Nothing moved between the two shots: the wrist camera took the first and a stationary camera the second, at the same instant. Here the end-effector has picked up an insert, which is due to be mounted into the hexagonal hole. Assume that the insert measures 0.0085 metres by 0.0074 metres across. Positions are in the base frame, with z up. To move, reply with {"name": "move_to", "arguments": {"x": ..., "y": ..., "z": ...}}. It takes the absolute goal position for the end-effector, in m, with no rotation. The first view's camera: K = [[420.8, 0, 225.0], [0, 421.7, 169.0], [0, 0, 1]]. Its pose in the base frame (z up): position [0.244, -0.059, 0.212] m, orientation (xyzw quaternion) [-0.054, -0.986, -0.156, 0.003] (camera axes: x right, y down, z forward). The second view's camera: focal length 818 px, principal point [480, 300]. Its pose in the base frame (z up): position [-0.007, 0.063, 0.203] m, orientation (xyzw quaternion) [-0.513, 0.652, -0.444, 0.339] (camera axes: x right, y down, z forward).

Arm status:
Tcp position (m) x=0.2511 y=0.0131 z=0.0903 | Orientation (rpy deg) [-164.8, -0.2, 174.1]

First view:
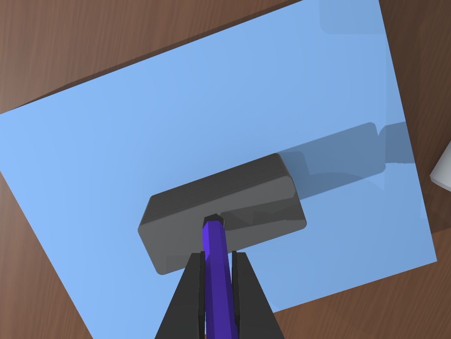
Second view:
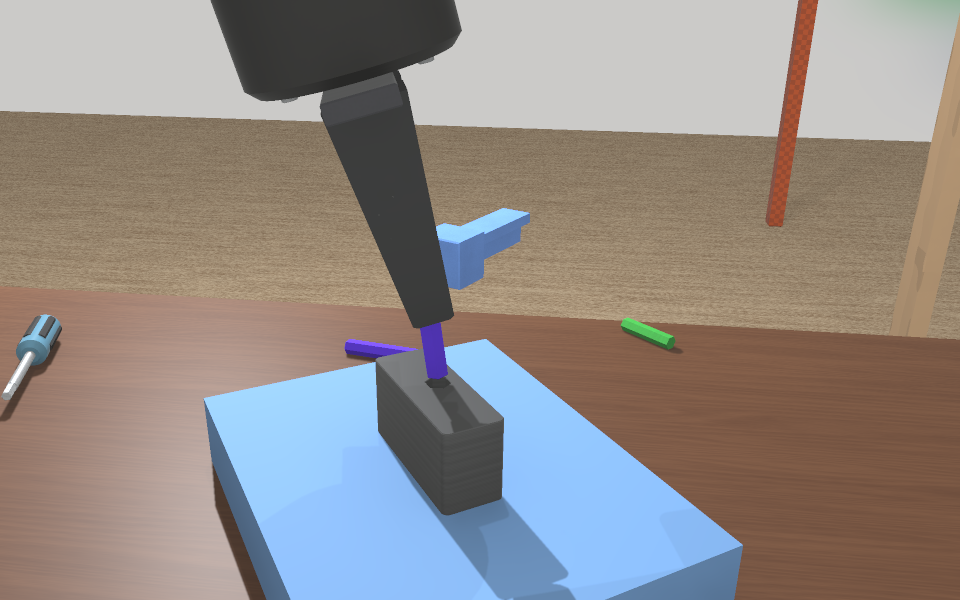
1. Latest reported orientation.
[-164.8, -0.2, 174.1]
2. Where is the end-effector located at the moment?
x=0.2511 y=0.0131 z=0.0903
